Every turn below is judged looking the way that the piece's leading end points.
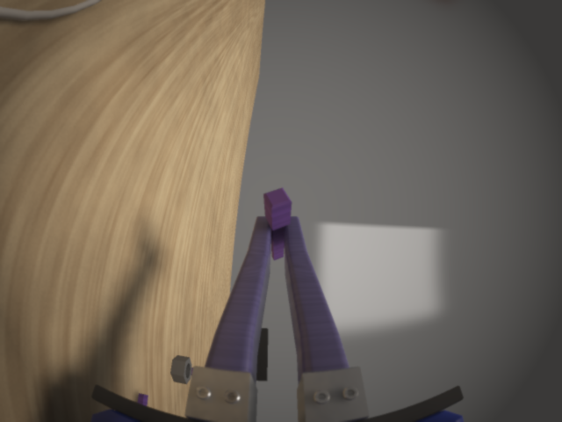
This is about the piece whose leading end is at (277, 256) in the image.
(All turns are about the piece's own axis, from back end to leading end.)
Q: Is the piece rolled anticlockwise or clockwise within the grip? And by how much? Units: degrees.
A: Anticlockwise, 24.5 deg
